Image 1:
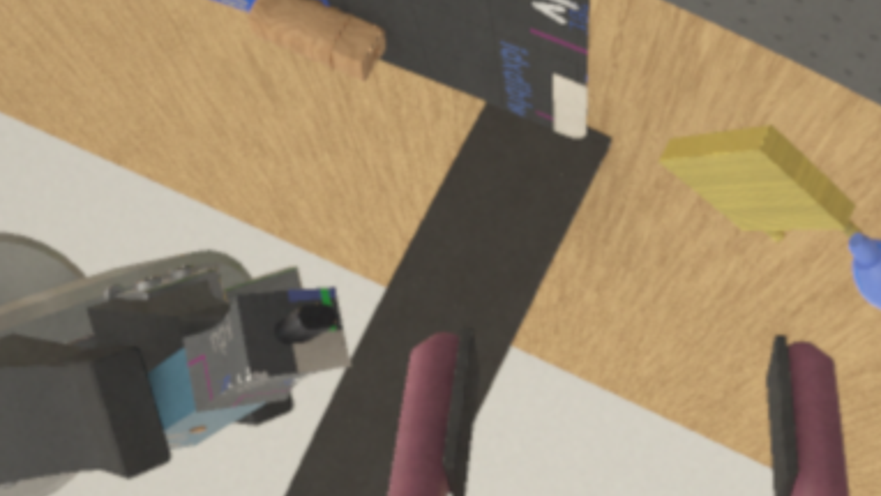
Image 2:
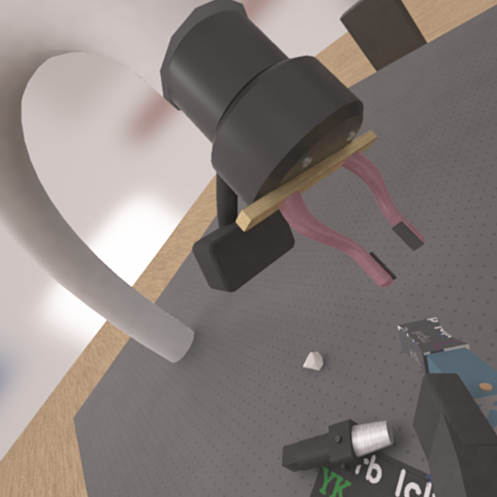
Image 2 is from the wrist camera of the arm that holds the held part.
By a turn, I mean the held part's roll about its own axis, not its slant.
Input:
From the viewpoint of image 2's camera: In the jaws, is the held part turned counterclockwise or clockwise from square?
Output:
Counterclockwise
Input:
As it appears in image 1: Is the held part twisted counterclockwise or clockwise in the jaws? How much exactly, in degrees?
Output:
Clockwise, 12°
